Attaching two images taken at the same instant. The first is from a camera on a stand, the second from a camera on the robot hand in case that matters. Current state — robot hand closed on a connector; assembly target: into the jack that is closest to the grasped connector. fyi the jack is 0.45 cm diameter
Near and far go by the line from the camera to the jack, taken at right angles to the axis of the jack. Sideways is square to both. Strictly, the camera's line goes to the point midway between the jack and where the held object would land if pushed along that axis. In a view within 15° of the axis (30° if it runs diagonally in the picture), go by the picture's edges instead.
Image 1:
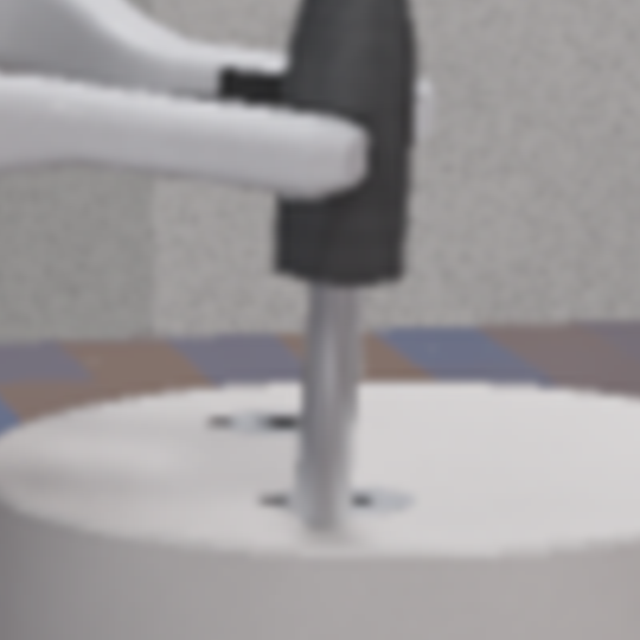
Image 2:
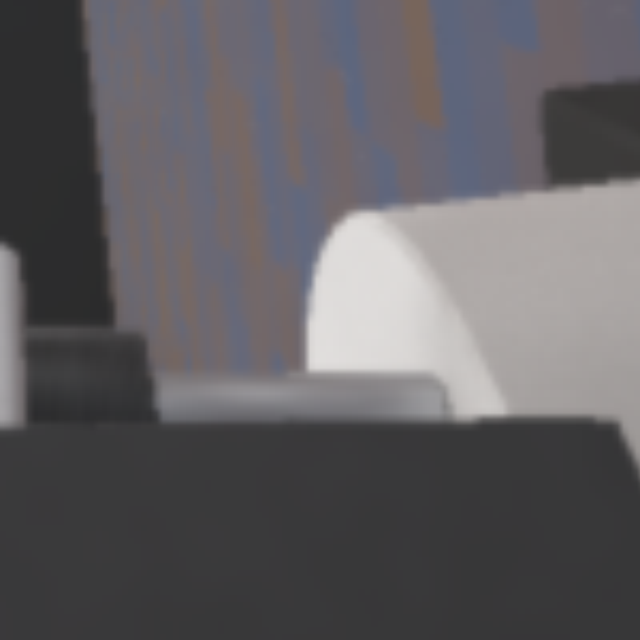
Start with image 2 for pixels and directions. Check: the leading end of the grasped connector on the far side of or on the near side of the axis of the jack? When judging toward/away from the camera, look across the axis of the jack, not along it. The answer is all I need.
Near side
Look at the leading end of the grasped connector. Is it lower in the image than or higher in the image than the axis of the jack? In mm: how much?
Higher, 6 mm
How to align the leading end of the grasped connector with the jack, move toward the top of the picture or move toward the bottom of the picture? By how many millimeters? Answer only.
Down, 6 mm
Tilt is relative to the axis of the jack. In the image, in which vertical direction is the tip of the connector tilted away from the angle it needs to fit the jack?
Down
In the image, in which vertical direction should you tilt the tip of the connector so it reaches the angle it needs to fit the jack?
Up
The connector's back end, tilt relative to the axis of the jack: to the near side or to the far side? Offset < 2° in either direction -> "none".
none
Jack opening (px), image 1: (343, 501)
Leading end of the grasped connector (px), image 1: (320, 523)
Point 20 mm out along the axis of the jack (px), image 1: (344, 221)
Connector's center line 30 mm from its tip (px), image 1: (349, 98)
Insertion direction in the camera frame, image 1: [-0.01, 0.99, 0.14]
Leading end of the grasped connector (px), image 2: (443, 405)
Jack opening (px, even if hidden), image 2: (443, 518)
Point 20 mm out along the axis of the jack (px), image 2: (125, 559)
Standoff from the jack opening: 0 mm
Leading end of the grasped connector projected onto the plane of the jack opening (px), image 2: (448, 405)
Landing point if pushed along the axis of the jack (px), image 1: (320, 527)
